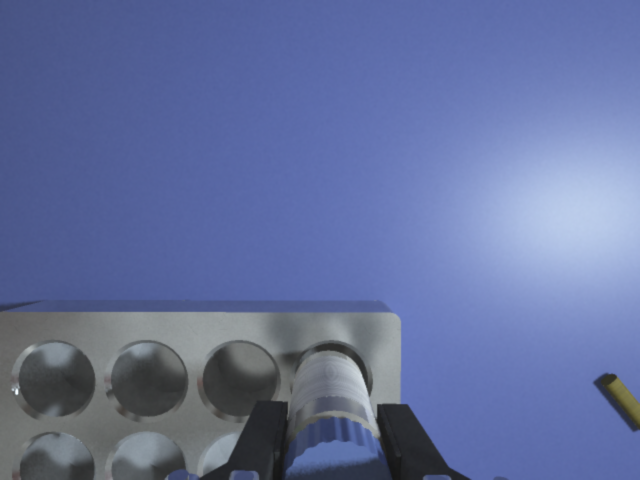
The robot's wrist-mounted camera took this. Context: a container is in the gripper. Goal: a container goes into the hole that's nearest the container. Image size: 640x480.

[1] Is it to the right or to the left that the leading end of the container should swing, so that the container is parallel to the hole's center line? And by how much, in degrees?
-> 0°
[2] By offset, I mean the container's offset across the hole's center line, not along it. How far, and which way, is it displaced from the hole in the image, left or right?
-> 1 mm left
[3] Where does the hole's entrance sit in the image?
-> [331, 381]
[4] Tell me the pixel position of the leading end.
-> [328, 383]
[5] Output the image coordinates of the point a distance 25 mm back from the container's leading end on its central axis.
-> [330, 410]
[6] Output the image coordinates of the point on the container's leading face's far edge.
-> [331, 413]
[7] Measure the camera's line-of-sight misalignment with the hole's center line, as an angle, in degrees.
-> 23
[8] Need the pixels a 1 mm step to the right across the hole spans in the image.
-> 2.1
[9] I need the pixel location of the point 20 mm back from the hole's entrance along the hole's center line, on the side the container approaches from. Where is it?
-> [333, 401]
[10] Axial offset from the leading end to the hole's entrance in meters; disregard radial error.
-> 0.002 m
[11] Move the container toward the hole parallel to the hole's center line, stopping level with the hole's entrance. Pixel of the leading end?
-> [328, 381]
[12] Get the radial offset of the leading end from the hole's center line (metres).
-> 0.001
